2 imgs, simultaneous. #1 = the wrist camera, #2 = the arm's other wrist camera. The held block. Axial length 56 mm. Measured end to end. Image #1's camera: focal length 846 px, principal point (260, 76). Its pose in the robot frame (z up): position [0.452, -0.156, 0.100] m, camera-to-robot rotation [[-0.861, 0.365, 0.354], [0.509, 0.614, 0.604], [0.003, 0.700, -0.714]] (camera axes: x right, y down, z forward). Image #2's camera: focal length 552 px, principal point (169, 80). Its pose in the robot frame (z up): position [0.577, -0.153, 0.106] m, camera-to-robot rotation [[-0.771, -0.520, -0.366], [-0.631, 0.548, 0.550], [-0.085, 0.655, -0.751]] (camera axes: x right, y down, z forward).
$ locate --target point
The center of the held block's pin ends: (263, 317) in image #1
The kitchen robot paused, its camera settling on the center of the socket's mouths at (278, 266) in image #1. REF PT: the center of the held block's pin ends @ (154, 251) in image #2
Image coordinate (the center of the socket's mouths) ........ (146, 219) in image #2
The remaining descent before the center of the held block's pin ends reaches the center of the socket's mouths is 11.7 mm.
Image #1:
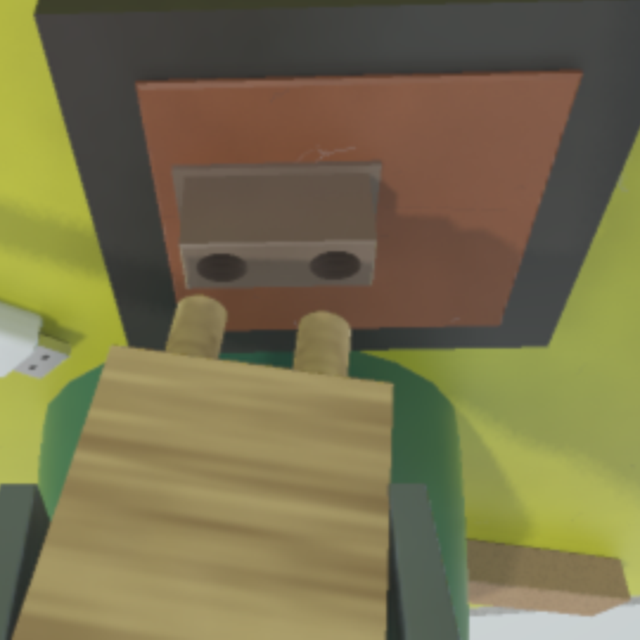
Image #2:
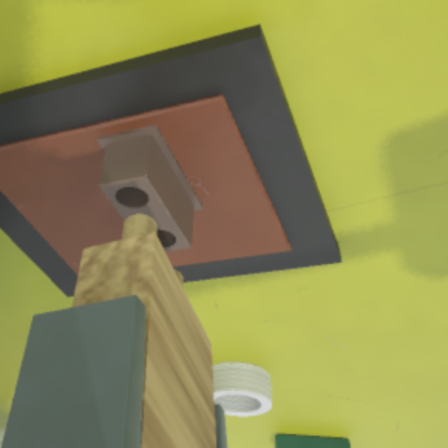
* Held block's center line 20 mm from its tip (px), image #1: (241, 440)
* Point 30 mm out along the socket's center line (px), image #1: (282, 451)
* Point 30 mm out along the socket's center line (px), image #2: (131, 334)
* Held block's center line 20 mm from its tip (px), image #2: (150, 326)
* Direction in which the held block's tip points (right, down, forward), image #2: [0.02, -0.51, 0.86]
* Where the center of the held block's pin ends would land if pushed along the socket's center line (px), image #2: (159, 210)
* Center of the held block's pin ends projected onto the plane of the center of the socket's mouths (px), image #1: (263, 251)
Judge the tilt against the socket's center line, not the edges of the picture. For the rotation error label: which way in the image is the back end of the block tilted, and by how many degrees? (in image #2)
Right, 3°
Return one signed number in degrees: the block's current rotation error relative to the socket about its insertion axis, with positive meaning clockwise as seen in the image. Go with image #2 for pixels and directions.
2
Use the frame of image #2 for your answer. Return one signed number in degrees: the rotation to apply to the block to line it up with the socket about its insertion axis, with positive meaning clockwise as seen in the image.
-2
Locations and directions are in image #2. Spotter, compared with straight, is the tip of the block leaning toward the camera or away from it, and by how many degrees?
Away from the camera, 11°
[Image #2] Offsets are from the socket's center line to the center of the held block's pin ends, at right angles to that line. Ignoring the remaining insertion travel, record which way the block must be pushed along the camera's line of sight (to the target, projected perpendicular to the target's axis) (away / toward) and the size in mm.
Away, 4.2 mm
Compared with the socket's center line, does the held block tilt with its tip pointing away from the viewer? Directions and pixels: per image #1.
Yes
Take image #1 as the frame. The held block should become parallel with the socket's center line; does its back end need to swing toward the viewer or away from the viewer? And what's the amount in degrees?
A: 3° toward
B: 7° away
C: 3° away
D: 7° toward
B
